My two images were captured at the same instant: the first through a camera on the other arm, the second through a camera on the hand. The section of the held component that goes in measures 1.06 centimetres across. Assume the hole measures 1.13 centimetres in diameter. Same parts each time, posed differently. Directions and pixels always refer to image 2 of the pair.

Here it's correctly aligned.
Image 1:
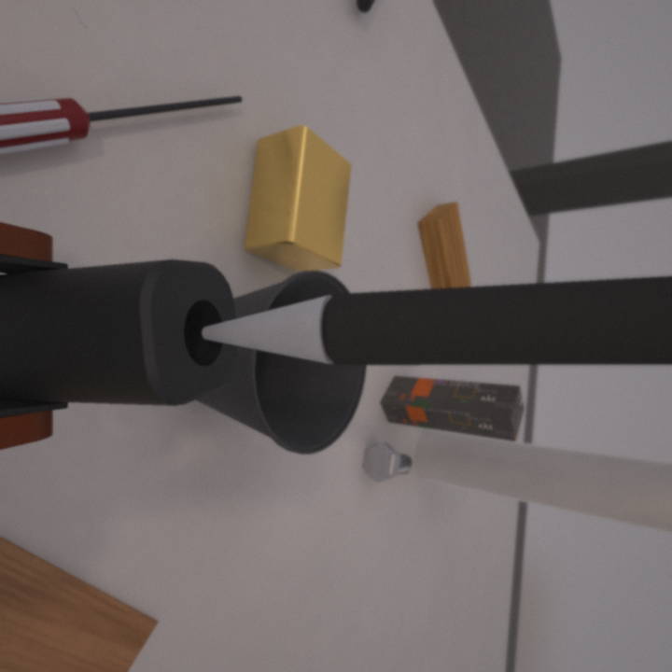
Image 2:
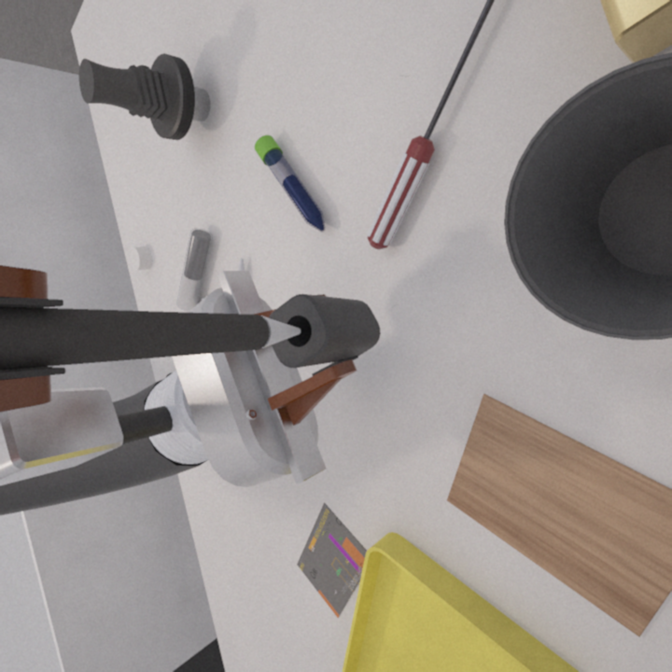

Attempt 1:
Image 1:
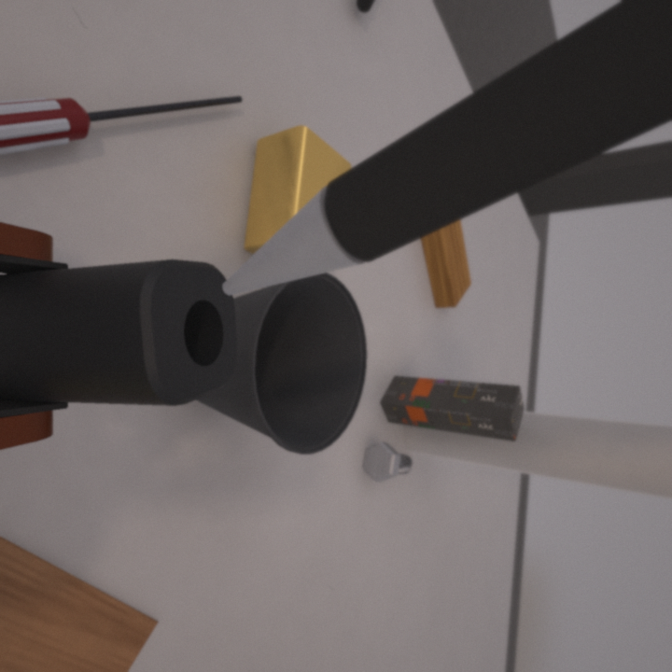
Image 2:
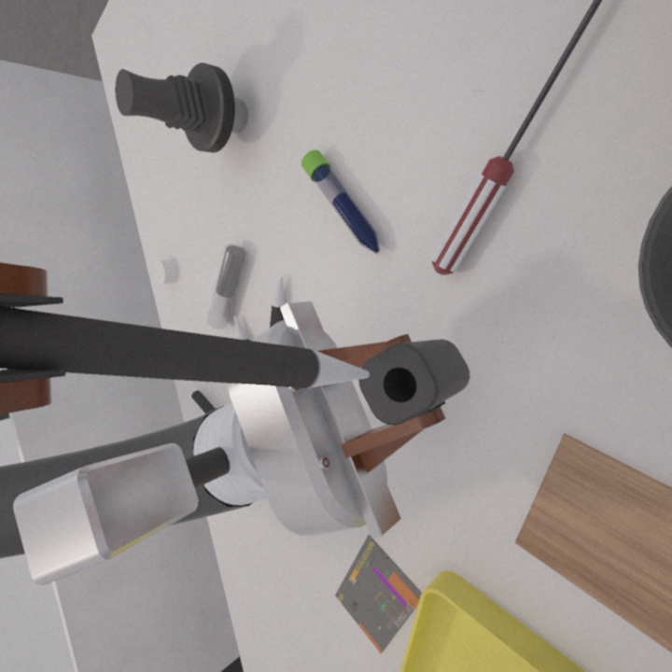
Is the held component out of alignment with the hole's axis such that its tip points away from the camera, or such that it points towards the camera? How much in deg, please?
Towards, 17.6°
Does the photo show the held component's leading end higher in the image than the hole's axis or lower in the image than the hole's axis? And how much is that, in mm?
Higher, 5.9 mm
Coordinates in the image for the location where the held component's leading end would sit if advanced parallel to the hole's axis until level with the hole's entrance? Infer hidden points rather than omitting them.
[377, 372]

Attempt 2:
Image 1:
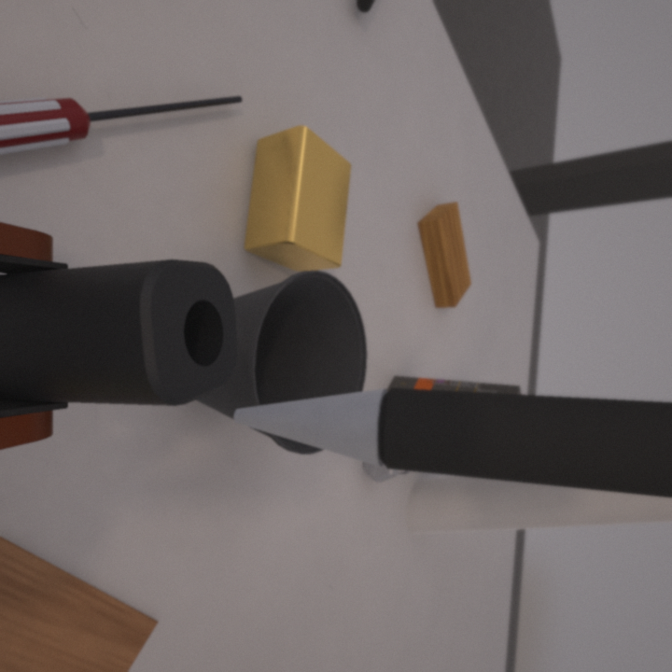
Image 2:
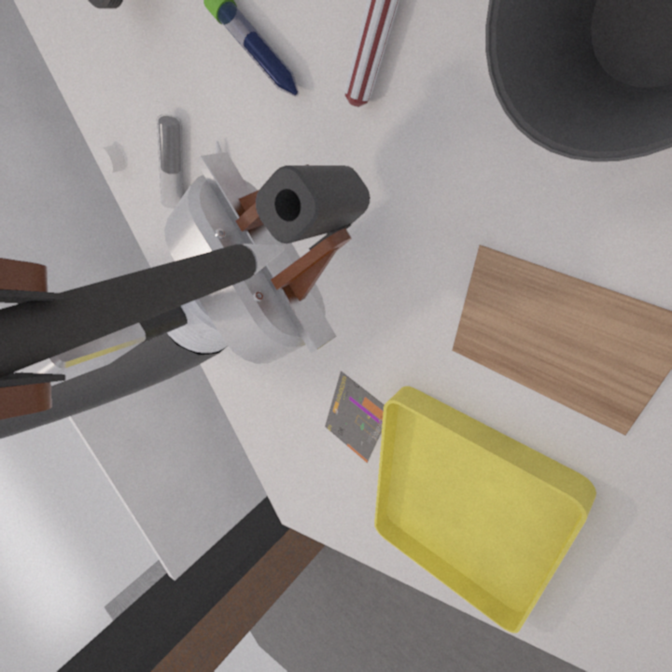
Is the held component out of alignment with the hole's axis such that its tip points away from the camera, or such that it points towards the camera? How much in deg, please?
Away, 2.6°
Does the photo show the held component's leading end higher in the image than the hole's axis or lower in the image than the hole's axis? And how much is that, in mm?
Lower, 13.8 mm
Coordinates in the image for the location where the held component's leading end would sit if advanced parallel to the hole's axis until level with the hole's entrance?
[295, 244]
